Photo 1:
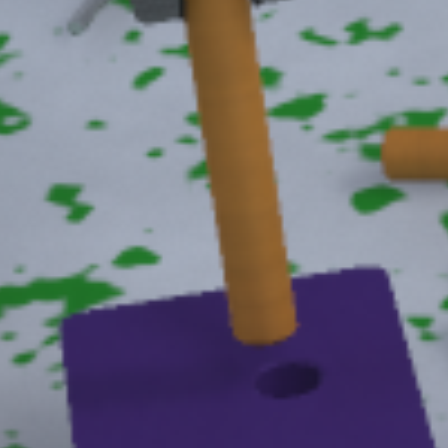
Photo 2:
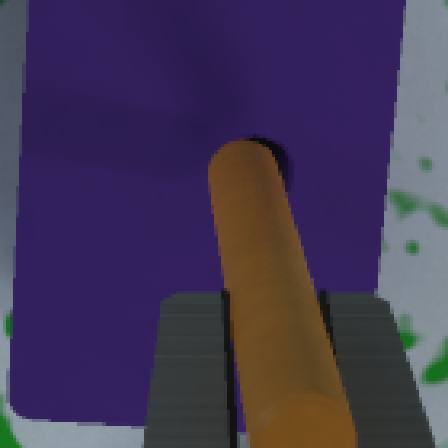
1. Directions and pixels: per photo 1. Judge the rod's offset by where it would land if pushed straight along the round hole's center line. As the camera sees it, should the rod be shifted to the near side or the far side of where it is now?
the near side
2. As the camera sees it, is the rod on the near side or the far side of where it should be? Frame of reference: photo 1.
the far side
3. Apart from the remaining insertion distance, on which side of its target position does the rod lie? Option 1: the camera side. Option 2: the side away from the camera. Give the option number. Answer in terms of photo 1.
2
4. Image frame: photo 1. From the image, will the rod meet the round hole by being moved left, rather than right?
No
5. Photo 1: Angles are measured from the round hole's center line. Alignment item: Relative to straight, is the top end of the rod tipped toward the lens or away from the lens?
The top end is tipped 6° away from the lens.
